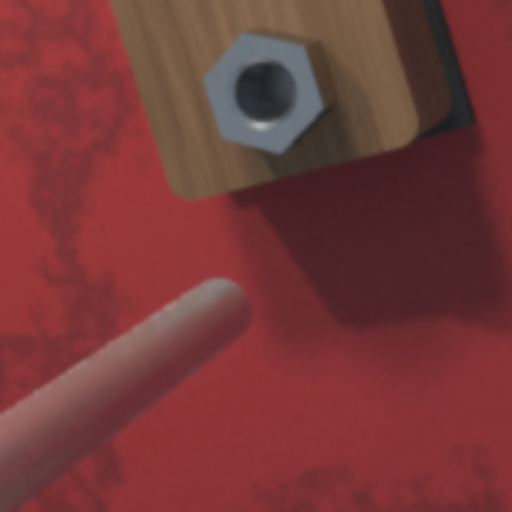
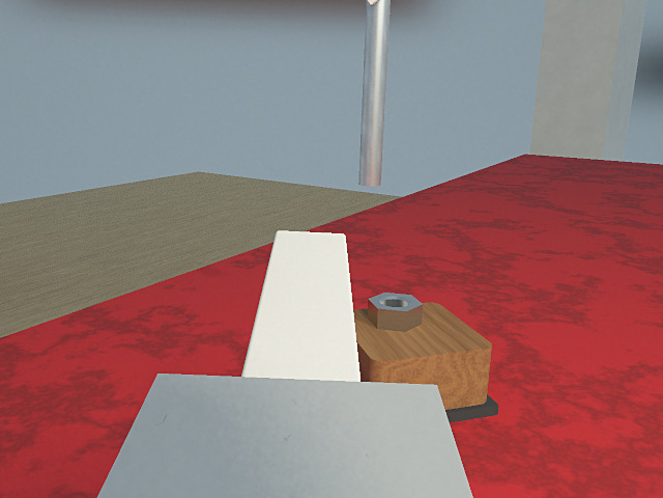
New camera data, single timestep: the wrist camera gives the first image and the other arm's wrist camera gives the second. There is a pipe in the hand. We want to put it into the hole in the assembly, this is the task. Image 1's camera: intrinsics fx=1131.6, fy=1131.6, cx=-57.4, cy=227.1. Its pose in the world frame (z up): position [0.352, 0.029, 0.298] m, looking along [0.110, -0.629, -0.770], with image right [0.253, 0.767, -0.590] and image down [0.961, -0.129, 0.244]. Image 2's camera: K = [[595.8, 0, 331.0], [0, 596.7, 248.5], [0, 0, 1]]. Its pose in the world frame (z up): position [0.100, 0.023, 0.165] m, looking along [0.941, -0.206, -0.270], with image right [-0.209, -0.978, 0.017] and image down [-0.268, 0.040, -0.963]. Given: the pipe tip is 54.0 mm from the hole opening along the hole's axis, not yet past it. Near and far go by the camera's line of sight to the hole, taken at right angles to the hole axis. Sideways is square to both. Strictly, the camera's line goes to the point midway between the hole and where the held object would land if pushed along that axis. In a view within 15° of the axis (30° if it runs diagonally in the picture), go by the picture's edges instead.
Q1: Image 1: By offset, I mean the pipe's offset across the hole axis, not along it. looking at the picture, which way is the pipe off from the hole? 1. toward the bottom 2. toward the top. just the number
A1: 1

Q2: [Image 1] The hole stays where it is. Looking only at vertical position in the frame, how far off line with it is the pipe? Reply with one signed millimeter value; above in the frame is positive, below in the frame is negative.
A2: -33.3 mm
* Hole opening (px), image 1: [261, 93]
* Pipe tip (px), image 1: [222, 309]
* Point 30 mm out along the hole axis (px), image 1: [205, 116]
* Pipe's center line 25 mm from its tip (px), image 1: [159, 354]
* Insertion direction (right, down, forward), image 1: [0.59, -0.24, 0.77]
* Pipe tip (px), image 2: [369, 184]
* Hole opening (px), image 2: [395, 301]
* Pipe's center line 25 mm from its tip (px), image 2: [371, 136]
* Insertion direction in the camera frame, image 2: [-0.02, 0.96, 0.27]
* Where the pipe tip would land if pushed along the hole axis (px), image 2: [366, 281]
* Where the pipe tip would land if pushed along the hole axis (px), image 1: [321, 235]

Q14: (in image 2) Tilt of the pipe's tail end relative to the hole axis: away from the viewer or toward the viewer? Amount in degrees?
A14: 0.0°
